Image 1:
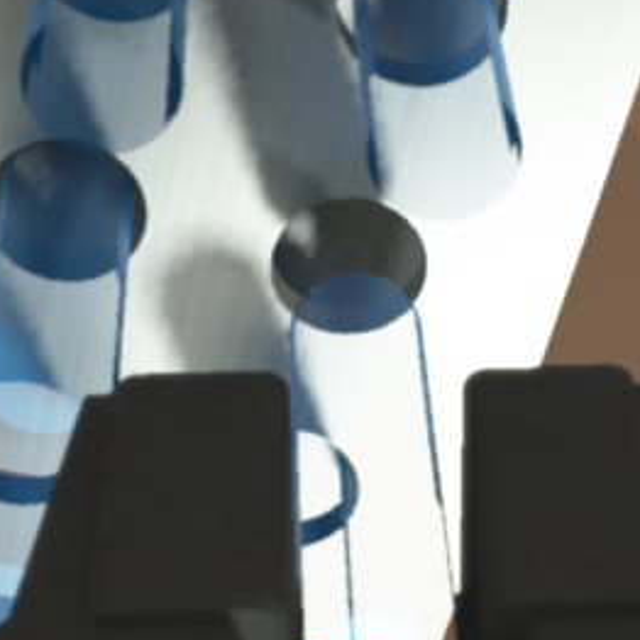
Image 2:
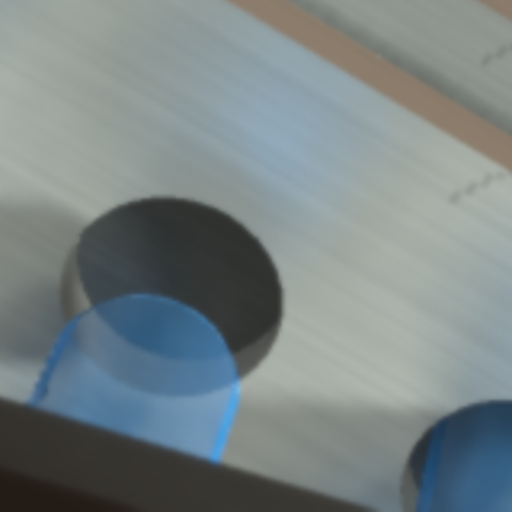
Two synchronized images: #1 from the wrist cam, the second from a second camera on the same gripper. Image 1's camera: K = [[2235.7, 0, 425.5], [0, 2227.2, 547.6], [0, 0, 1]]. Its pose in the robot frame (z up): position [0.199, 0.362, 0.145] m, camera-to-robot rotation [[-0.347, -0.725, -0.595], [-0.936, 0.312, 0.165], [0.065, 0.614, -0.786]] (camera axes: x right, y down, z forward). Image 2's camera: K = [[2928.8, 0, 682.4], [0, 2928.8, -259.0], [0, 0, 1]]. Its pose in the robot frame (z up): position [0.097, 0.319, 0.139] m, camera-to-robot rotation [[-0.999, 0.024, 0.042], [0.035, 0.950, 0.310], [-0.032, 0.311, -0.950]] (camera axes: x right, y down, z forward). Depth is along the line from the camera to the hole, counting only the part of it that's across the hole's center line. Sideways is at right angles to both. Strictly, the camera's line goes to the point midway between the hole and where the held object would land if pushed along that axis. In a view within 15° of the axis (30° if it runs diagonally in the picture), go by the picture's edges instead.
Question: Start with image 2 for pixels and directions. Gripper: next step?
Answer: It's lined up and straight, so guide it straight in.
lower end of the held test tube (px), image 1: (355, 325)
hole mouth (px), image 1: (349, 267)
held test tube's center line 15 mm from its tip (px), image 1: (366, 463)
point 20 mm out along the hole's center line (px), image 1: (362, 443)
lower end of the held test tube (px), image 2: (147, 371)
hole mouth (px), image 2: (171, 298)
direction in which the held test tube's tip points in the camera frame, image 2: [0.03, -0.31, 0.95]
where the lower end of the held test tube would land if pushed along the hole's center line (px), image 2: (177, 297)
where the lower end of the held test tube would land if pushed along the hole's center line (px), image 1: (351, 270)
